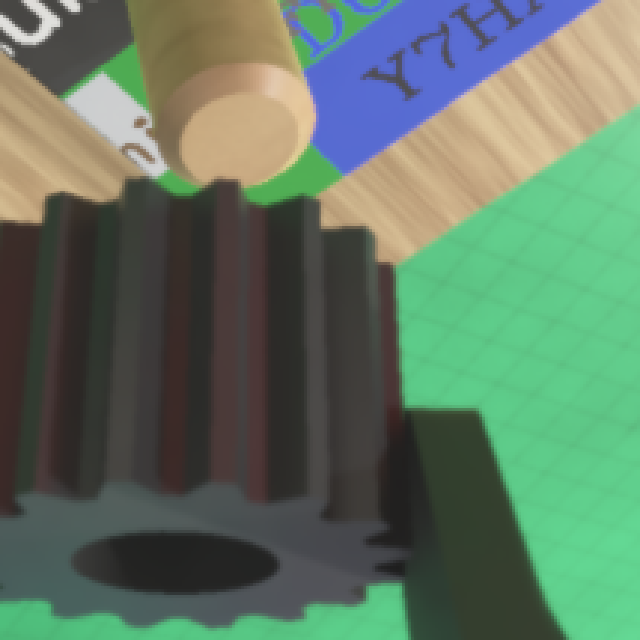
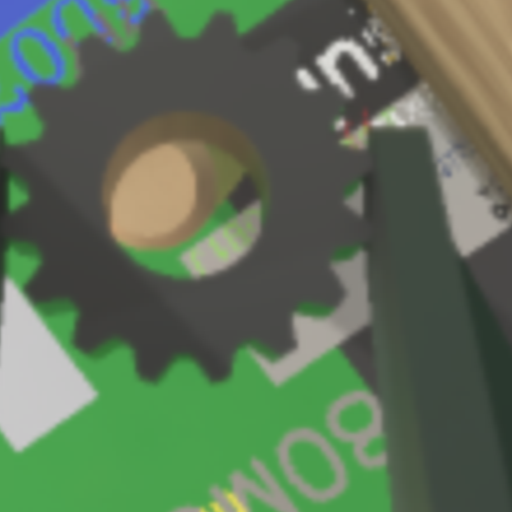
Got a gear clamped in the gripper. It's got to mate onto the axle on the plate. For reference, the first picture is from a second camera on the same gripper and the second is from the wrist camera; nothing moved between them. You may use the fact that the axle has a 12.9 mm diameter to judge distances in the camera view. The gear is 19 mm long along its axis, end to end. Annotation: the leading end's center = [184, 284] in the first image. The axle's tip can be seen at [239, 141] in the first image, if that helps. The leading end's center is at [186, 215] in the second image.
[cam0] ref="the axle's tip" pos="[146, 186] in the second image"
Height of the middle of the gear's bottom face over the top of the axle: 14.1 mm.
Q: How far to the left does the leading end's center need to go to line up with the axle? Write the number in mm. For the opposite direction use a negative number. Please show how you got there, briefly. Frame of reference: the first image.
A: Leading end at [184, 284], axle at [239, 141]
Gap along the axis ≈ 14.1 mm
Pushed straight on, it lands at [158, 156]
Its miss has a component of 82.1 px to the left
Scale that way ≈ 12.77 px/mm
Offset = 82.1 / 12.77 = 6.4 mm
Final answer: -6.4
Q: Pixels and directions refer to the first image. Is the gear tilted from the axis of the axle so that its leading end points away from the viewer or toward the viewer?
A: toward
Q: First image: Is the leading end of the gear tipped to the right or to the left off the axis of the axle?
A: right
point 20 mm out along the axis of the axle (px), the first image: [291, 328]
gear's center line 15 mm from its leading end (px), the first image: [177, 495]
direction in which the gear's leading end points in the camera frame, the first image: [0.01, -0.80, 0.60]
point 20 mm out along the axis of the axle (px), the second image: [99, 235]
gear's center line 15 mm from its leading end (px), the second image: [186, 199]
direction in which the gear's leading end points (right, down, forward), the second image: [0.00, 0.12, 0.99]
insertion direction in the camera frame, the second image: [0.18, -0.19, 0.97]
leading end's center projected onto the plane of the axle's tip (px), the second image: [213, 182]
